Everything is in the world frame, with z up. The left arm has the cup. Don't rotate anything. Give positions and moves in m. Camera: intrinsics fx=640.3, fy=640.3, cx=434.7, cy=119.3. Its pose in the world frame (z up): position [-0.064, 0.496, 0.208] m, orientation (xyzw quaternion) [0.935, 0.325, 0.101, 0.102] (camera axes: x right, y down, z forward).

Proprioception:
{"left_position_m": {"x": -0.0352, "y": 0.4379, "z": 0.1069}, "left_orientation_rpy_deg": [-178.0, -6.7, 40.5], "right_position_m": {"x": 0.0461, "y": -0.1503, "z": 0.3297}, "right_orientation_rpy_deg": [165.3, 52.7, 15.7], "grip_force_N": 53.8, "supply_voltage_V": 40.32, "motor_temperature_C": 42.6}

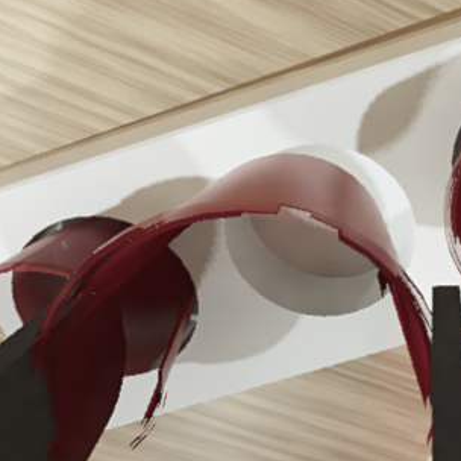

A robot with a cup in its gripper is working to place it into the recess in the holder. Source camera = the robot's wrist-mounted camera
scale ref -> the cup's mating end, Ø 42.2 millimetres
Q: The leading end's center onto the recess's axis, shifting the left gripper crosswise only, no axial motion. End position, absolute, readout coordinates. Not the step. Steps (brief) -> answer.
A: Now at {"x": -0.0352, "y": 0.4379, "z": 0.1069}
Move by {"x": 0.0093, "y": -0.0100, "z": -0.0004}
x: -0.0352 + 0.0093 = -0.0259
y: 0.4379 - 0.0100 = 0.4279
z: 0.1069 - 0.0004 = 0.1065
=> {"x": -0.0259, "y": 0.4279, "z": 0.1065}
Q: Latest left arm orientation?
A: [-178.0, -6.7, 40.5]
